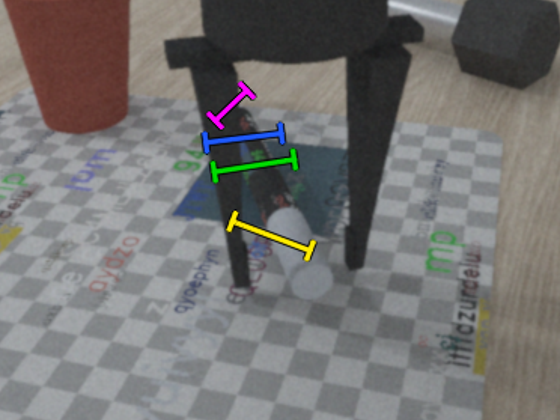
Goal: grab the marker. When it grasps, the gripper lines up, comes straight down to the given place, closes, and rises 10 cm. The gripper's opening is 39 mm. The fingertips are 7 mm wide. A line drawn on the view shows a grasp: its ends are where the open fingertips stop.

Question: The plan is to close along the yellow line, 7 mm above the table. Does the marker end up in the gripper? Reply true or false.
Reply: false
